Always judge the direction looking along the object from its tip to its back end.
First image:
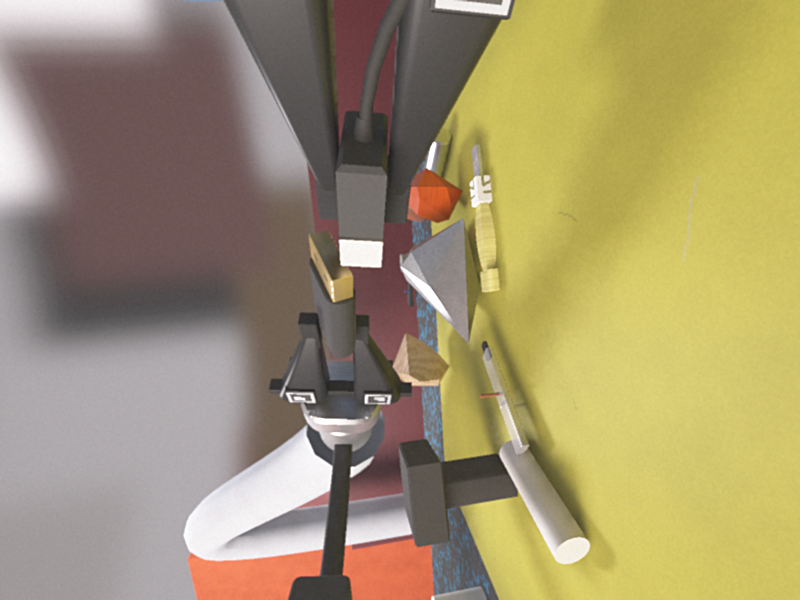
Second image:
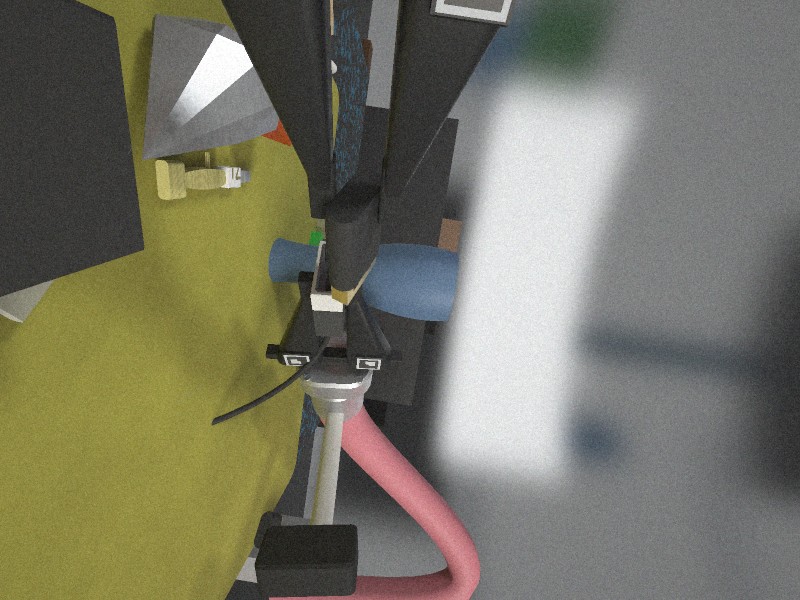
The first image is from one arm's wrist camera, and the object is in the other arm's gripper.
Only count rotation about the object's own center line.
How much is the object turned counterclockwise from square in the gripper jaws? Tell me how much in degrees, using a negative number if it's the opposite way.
25
